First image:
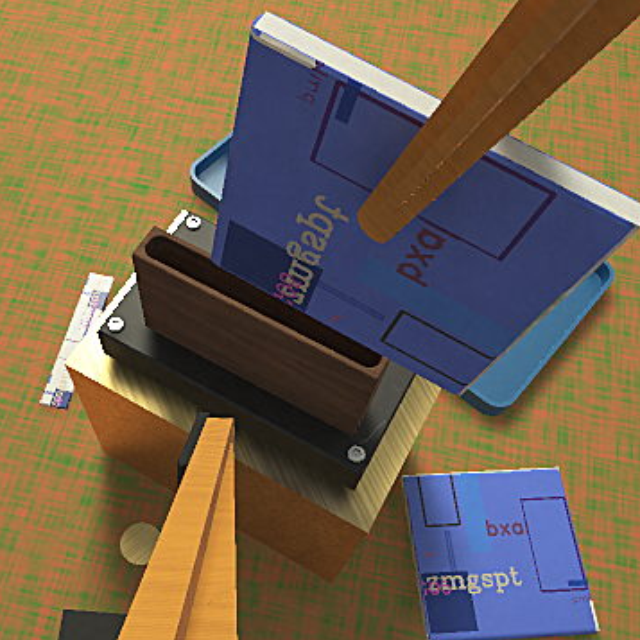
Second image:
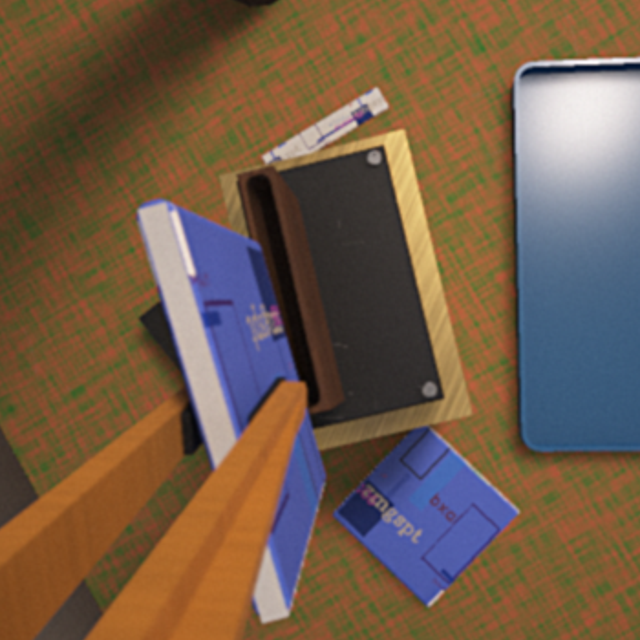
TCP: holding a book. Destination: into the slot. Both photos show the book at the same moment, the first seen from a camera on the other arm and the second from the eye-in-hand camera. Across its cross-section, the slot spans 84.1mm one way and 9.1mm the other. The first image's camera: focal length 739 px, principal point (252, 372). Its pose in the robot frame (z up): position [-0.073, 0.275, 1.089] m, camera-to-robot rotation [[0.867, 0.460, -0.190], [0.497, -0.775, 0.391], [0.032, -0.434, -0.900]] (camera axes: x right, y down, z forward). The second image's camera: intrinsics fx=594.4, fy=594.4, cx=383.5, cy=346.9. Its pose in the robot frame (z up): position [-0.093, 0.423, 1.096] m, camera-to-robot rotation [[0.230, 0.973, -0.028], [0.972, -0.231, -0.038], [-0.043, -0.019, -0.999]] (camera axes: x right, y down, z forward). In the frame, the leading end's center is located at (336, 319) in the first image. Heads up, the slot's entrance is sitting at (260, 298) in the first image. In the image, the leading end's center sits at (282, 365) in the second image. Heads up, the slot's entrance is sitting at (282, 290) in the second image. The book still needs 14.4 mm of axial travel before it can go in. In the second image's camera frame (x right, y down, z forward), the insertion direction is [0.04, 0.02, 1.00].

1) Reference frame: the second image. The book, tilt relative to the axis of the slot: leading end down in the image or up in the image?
up

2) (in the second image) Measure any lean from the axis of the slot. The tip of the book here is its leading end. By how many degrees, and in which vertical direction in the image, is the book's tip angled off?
6.0° up

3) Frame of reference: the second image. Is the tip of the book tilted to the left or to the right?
The tip is tilted to the left.

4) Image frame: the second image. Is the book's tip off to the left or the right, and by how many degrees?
The left, 3.3°

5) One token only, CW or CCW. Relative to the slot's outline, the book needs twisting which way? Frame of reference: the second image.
CW

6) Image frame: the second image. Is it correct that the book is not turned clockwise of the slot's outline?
Yes

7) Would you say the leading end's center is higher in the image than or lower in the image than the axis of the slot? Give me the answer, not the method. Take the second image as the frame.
lower

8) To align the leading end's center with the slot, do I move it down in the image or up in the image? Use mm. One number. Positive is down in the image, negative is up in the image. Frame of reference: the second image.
-26.0

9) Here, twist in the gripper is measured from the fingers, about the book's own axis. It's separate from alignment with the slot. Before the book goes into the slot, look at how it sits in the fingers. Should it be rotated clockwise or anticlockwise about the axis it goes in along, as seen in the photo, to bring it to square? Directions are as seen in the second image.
It should be rotated clockwise.
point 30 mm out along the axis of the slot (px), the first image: (265, 242)
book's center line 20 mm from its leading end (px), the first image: (355, 284)
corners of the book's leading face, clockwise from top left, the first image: (221, 247), (463, 378), (456, 394), (211, 261)
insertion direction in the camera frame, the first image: [-0.03, 0.43, 0.90]
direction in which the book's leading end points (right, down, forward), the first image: [-0.15, 0.40, 0.90]
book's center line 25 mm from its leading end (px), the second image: (269, 375)
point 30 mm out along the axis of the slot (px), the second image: (261, 279)
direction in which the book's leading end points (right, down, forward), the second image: [-0.01, -0.09, 1.00]
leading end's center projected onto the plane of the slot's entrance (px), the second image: (291, 365)
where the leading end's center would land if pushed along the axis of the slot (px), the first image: (330, 342)
